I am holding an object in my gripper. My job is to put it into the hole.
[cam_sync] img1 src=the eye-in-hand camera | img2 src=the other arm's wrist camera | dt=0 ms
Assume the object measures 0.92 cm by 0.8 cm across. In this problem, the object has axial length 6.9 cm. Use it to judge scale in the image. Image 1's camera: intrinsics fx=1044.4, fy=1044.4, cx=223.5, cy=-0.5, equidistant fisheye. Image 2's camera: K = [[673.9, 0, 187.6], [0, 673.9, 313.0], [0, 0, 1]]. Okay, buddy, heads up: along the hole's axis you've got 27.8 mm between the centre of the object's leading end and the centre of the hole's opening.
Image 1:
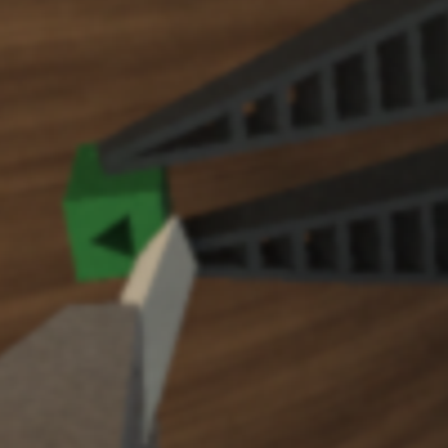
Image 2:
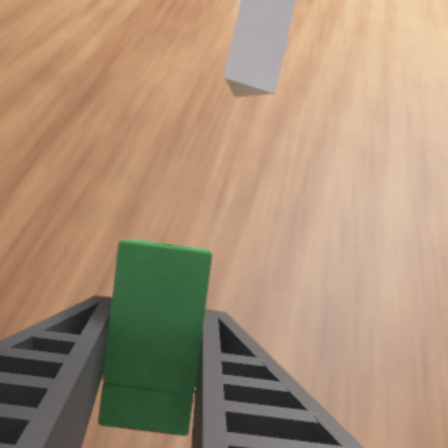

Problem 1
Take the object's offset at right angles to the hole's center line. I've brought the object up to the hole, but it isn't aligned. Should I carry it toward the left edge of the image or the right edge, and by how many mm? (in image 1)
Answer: The left edge, 9 mm
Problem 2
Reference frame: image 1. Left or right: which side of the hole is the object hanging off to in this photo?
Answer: right
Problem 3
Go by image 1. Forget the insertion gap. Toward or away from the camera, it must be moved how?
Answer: Away from the camera
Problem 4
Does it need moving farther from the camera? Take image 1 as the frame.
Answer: Yes.
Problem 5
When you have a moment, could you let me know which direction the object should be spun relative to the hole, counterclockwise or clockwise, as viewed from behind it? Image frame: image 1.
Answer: Clockwise
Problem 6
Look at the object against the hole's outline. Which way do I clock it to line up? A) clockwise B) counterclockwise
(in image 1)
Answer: A
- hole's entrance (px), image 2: (167, 244)
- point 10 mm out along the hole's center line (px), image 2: (174, 192)
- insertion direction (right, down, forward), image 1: [-0.04, -0.20, 0.98]
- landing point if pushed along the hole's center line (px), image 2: (222, 253)
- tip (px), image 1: (170, 245)
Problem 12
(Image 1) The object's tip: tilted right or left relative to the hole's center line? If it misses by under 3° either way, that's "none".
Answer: right
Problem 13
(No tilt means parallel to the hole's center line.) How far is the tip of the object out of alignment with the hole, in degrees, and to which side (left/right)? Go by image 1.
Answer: 7 degrees, right
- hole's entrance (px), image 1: (117, 238)
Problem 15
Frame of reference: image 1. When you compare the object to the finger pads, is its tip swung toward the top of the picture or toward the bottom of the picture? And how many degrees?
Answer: 6° down
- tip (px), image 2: (244, 89)
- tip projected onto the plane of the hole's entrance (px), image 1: (171, 182)
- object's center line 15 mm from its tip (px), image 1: (158, 281)
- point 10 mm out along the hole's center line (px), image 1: (115, 261)
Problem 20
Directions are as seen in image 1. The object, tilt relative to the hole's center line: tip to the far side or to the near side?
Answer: far side
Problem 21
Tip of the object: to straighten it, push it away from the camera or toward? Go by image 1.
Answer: Toward
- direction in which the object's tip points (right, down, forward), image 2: [-0.21, 0.98, 0.01]
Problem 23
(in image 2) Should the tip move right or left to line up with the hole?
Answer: left
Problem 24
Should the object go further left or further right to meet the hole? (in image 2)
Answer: left
